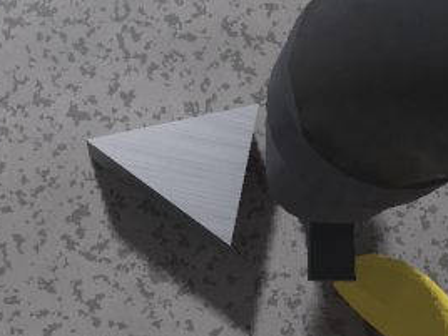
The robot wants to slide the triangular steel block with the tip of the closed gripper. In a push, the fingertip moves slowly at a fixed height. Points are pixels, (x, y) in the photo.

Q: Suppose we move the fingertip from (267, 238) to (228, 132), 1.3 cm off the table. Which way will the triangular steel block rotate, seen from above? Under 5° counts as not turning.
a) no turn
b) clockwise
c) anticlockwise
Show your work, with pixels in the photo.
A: In the photo, it goes mostly up.
The center of mass is at (189, 170).
The push's line passes right of the center of mass.
Pushing up, right of the center of mass, turns it counterclockwise.
Answer: c
